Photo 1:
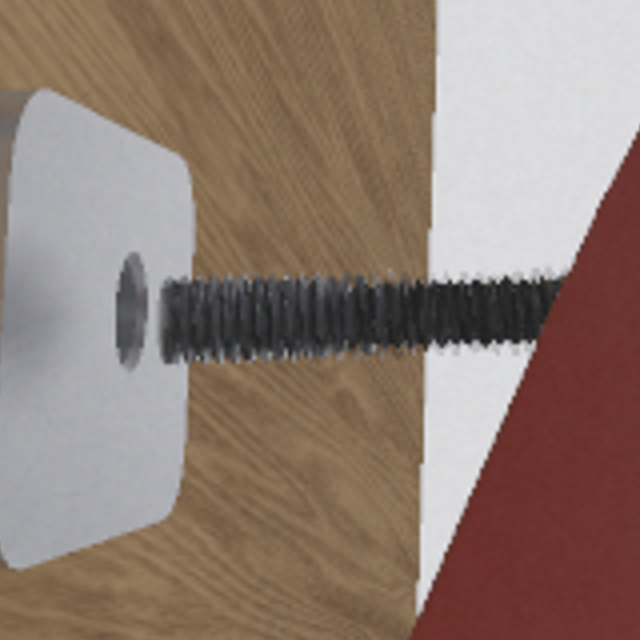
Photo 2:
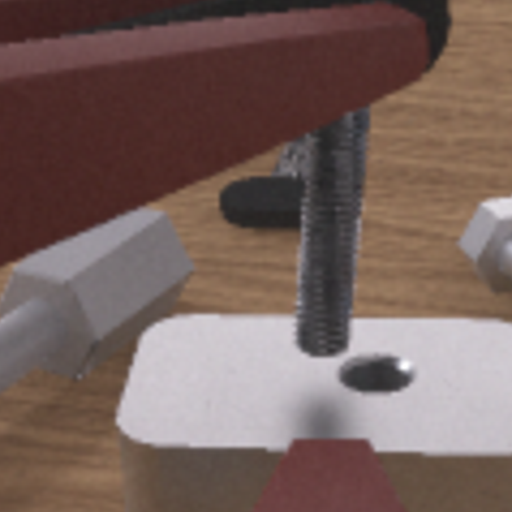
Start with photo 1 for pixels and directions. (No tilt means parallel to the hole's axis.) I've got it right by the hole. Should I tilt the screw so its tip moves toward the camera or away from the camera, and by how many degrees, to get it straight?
Tip away from the camera, 4°
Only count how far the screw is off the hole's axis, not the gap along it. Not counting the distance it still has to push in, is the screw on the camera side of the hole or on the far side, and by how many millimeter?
On the camera side, 5.7 mm.
